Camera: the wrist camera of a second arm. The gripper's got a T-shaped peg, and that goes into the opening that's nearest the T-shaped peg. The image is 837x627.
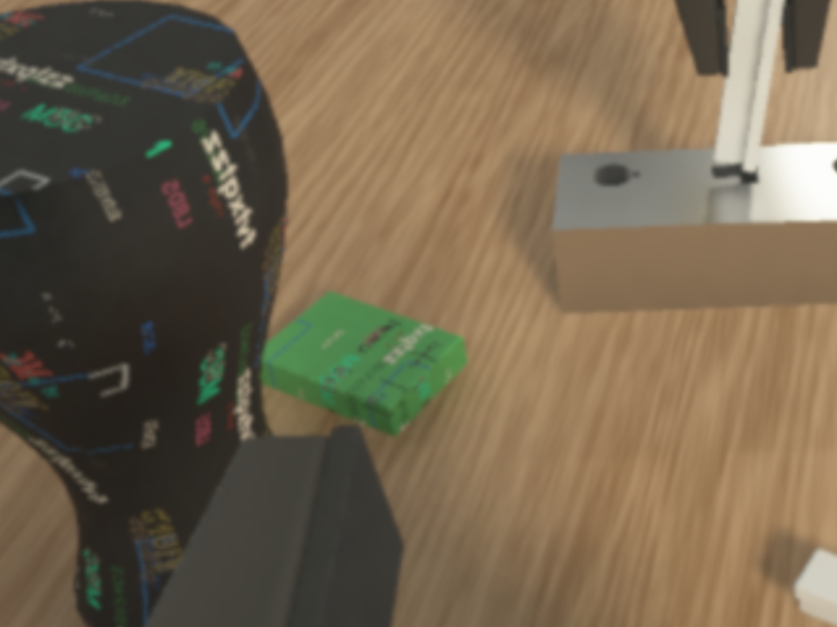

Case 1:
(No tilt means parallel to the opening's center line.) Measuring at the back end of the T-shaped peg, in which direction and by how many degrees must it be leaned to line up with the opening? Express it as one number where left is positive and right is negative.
+8°

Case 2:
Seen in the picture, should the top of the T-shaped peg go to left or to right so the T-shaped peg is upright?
left
